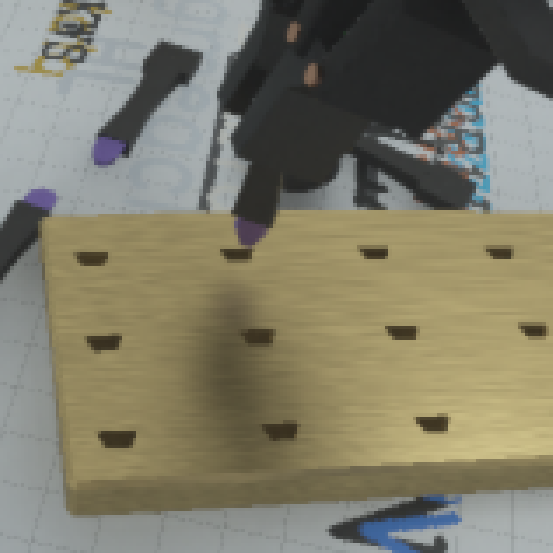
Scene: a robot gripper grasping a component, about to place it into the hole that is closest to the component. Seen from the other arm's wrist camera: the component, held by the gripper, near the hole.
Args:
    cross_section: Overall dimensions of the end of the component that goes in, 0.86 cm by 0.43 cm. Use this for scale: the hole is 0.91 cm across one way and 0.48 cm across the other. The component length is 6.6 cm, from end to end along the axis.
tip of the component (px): (245, 244)
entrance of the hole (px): (237, 254)
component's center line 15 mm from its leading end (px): (258, 198)
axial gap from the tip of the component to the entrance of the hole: 8.1 mm
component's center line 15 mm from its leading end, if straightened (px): (254, 200)
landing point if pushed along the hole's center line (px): (241, 266)
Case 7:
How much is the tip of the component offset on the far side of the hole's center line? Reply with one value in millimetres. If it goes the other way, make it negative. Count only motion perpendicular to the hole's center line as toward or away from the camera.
-4.1
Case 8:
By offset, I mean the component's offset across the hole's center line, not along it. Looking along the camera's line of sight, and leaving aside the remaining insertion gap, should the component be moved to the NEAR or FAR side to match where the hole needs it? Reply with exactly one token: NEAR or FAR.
FAR
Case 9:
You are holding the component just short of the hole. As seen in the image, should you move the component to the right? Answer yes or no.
No
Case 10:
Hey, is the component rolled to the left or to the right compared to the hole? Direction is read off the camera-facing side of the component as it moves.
left
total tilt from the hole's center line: 6 deg
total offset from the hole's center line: 4.4 mm
